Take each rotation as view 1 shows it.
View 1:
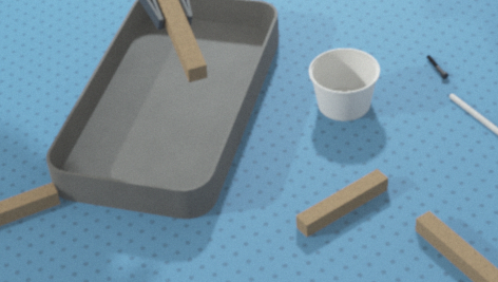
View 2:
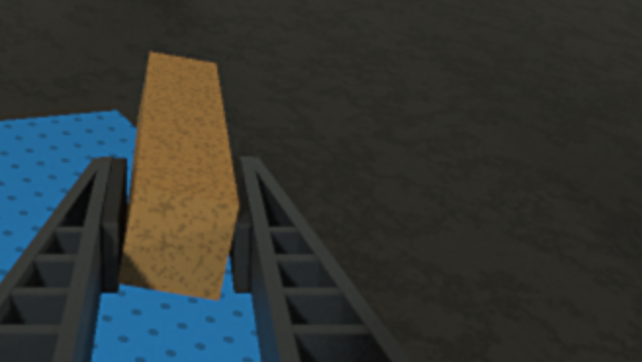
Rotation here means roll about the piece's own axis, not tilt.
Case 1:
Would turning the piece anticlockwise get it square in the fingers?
No
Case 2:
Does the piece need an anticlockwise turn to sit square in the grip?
No
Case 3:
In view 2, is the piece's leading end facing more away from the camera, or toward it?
Away
